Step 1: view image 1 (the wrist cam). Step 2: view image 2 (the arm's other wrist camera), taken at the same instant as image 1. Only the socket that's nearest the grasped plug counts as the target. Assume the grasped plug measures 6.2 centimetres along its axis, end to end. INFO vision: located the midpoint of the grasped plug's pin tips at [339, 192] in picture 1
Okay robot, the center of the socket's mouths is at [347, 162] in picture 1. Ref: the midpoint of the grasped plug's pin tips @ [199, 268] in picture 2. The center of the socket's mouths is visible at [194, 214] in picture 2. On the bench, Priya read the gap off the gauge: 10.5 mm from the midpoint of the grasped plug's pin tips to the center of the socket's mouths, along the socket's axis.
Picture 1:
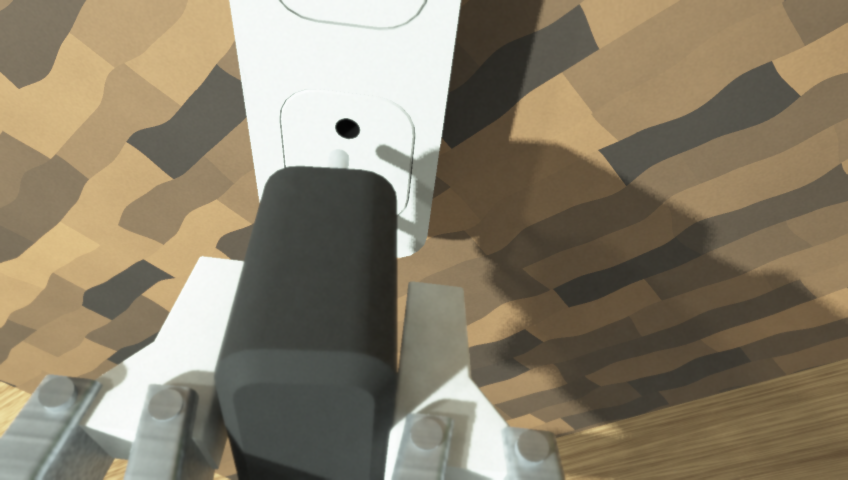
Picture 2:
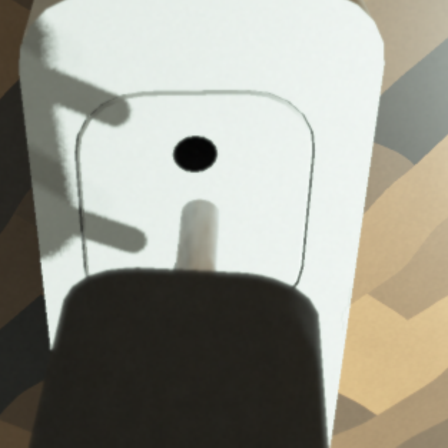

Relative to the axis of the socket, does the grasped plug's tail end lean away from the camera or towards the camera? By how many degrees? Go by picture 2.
Away, 5 deg

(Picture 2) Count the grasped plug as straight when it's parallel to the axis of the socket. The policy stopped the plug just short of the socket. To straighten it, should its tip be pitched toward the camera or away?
Its tip should be pitched away from the camera.

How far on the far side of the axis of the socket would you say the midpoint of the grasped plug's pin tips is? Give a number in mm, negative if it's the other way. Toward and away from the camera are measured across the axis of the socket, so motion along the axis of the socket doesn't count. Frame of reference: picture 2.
0.0

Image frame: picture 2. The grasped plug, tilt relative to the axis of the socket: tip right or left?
Right

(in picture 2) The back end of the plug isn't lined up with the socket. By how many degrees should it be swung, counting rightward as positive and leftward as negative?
+6°

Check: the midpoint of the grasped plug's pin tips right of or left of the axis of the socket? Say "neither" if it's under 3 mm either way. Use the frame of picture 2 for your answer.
neither
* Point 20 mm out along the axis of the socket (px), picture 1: [332, 222]
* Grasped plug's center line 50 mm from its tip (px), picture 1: [316, 383]
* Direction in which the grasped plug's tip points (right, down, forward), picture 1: [-0.03, -0.68, 0.73]
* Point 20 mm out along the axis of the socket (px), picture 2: [202, 325]
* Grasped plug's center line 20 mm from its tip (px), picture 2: [189, 412]
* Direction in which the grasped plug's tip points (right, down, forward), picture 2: [0.07, -0.60, 0.80]
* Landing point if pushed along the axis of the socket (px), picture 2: [196, 214]
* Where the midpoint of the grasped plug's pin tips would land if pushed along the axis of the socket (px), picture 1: [346, 162]

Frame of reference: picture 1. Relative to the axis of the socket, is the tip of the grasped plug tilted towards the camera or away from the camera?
Away

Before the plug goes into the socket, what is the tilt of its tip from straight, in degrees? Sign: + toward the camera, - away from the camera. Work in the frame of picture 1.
-6°
